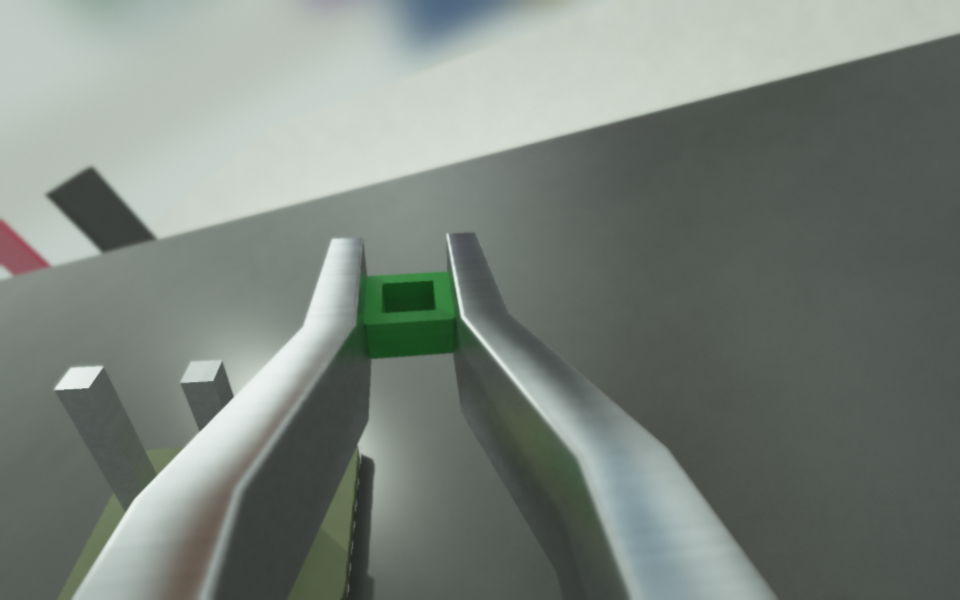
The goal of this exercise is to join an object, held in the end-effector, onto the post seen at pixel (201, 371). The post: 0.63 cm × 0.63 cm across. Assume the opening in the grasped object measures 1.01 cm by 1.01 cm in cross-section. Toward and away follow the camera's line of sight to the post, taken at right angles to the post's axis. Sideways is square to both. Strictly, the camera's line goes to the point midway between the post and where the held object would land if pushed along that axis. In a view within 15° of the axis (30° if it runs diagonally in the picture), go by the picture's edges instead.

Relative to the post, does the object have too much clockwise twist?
No.
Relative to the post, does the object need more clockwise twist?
Yes.
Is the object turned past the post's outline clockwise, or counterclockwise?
counterclockwise
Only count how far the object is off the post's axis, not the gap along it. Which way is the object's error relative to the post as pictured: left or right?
Right
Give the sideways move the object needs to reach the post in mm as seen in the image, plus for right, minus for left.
-40.9 mm
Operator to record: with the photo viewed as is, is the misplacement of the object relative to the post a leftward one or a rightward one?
Rightward
